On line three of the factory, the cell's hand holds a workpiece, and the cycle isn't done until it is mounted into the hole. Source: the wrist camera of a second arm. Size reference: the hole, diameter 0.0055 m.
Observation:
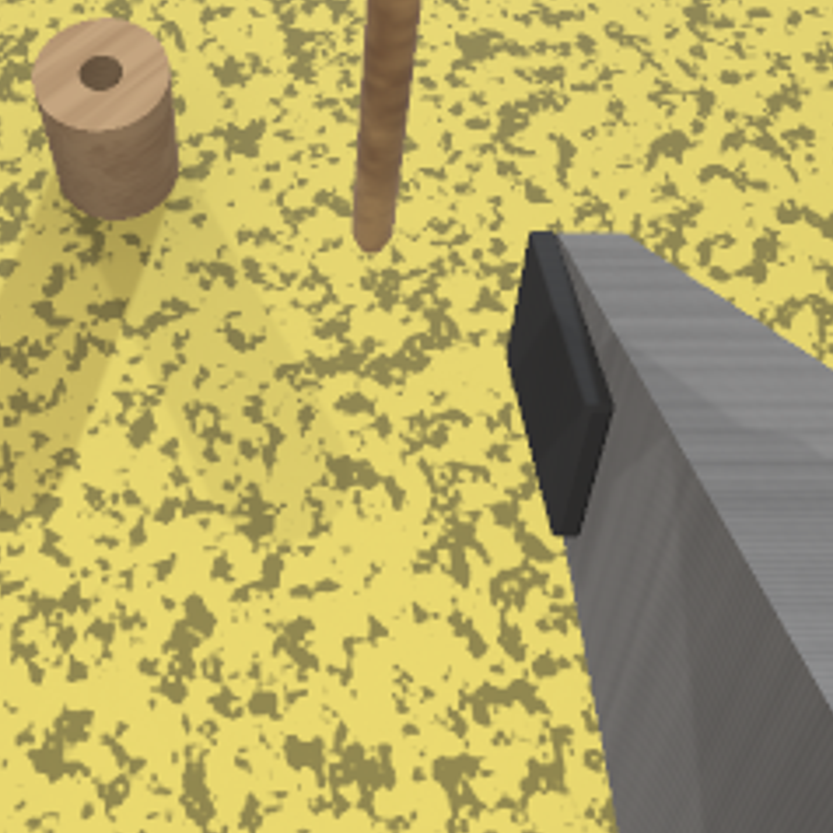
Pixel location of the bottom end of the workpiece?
(371, 242)
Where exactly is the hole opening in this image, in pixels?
(100, 72)
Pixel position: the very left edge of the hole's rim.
(79, 73)
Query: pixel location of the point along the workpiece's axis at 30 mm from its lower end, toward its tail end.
(388, 60)
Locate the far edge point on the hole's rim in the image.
(101, 55)
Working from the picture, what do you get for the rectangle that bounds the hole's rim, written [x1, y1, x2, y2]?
[79, 55, 122, 90]
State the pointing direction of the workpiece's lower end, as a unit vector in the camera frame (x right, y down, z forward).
[0.07, 0.48, 0.87]
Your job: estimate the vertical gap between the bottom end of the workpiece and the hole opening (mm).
9.8 mm
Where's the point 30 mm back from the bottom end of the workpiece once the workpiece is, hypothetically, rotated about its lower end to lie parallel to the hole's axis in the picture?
(402, 70)
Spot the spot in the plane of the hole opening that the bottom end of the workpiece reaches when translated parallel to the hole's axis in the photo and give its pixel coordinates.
(363, 284)
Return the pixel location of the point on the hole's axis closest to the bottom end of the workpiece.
(91, 22)
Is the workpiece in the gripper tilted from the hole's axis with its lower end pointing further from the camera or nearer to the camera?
Nearer
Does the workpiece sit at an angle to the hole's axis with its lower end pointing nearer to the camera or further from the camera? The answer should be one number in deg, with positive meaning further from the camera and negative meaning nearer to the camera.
-2.3
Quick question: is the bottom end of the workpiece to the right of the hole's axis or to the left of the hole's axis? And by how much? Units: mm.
Right, 30.4 mm
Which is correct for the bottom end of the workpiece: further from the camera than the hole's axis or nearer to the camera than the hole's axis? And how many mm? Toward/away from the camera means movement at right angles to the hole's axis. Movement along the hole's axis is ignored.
Nearer, 31.2 mm
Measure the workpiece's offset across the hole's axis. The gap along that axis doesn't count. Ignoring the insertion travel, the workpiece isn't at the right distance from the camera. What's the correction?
Move it farther from the camera.
